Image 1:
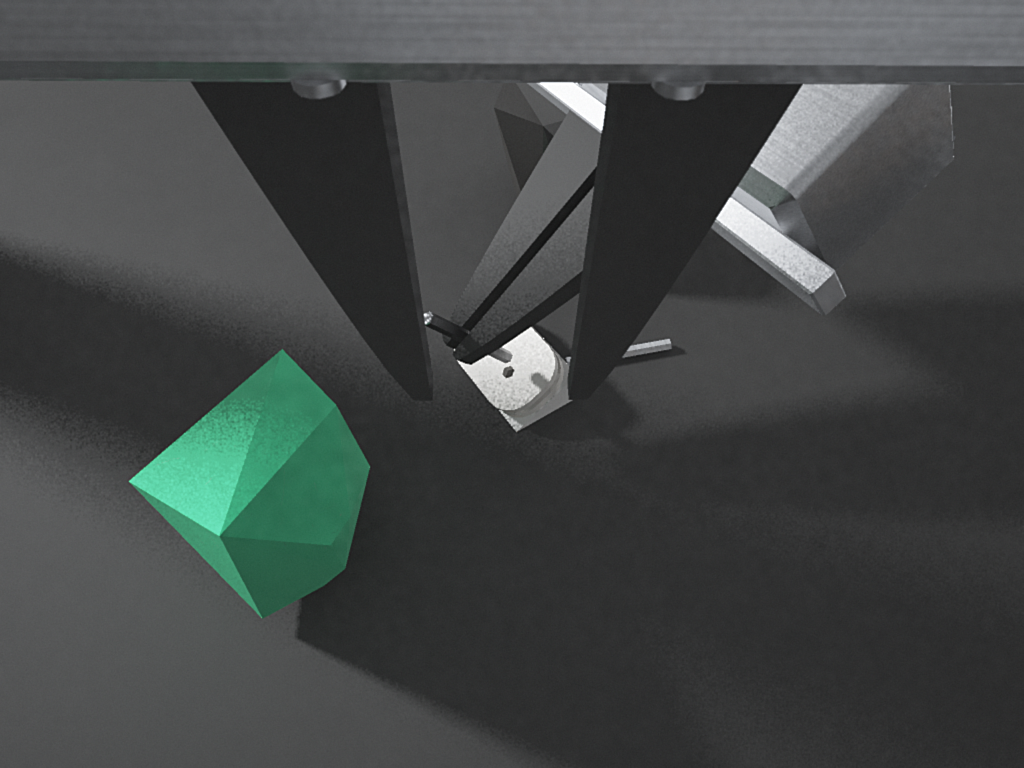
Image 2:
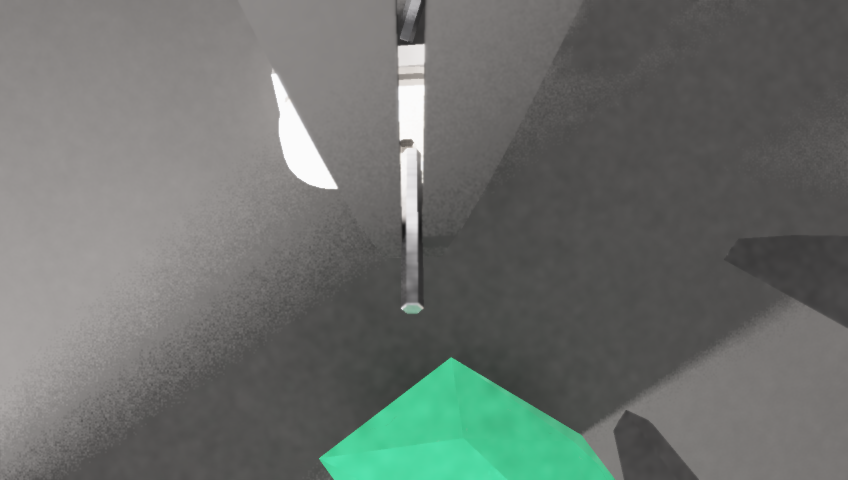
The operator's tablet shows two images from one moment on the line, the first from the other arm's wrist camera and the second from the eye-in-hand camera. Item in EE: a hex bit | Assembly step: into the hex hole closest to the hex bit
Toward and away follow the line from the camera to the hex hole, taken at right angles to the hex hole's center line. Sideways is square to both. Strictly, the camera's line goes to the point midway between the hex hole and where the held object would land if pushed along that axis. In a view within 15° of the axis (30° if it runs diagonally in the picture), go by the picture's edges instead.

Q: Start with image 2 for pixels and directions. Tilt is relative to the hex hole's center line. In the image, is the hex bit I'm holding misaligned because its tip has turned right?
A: Yes
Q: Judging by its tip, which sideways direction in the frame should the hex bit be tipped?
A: Left
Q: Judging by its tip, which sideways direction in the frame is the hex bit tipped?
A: Right
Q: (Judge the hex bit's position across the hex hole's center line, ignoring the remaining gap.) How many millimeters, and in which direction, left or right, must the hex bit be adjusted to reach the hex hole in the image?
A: 0.9 mm, left
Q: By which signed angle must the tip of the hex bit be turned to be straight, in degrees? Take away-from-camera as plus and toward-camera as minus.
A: +10.4°
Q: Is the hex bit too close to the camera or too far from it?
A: Too close
